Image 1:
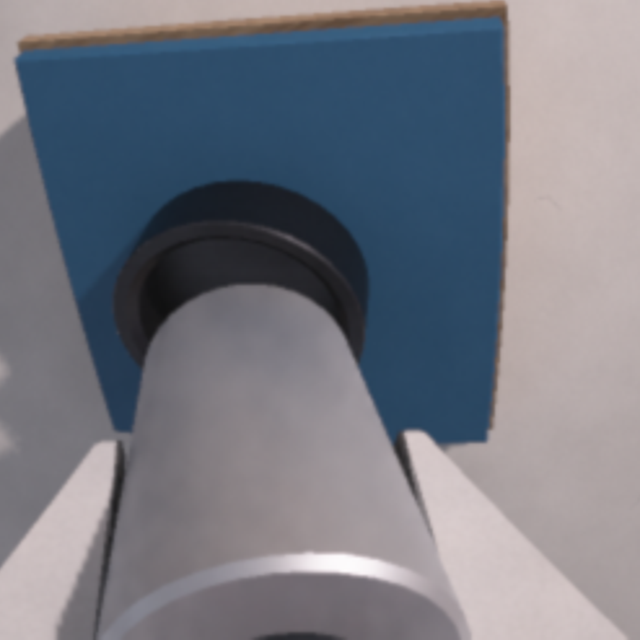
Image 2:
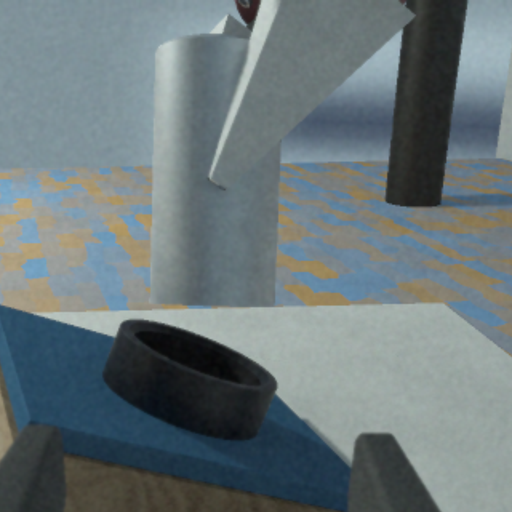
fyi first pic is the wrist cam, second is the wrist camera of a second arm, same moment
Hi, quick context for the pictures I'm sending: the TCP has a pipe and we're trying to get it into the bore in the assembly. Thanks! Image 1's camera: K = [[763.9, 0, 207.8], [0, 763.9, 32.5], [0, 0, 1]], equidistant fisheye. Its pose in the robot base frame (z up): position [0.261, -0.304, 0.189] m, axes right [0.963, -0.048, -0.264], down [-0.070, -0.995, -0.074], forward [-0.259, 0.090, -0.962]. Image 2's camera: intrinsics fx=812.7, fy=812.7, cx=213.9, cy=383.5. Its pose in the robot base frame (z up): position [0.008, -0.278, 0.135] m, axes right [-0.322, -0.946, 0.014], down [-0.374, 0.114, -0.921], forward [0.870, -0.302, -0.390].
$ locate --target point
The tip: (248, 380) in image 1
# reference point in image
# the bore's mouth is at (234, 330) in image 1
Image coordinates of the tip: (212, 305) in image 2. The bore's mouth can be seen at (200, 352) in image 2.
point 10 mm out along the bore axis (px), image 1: (224, 363)
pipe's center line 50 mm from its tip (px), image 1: (269, 555)
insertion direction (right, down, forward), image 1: [0.23, -0.30, 0.93]
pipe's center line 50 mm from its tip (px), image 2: (217, 134)
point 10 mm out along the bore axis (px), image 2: (212, 322)
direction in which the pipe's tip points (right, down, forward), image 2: [-0.03, 0.99, 0.12]
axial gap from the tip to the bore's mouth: 14.0 mm
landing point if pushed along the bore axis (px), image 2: (195, 347)
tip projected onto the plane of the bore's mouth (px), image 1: (261, 331)
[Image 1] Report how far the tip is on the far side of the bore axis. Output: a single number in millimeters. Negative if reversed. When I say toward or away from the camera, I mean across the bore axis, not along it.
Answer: -1.6
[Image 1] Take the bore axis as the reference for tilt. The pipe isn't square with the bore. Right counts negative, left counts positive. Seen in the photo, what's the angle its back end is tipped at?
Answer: -9°
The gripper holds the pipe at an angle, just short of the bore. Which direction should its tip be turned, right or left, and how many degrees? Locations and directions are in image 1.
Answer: Right, 9 degrees
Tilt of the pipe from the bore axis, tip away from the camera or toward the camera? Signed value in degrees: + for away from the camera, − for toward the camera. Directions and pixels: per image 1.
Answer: 19
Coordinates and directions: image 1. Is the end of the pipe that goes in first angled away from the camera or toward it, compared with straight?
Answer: away
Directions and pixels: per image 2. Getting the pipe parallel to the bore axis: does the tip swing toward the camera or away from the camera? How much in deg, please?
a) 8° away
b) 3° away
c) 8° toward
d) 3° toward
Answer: a
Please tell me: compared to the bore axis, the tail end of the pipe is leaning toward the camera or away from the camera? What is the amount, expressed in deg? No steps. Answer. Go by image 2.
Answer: away, 8°
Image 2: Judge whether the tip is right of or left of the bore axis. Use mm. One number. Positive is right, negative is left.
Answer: -2.0
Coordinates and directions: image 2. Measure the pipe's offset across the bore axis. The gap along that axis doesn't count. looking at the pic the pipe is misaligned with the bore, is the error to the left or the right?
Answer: to the left
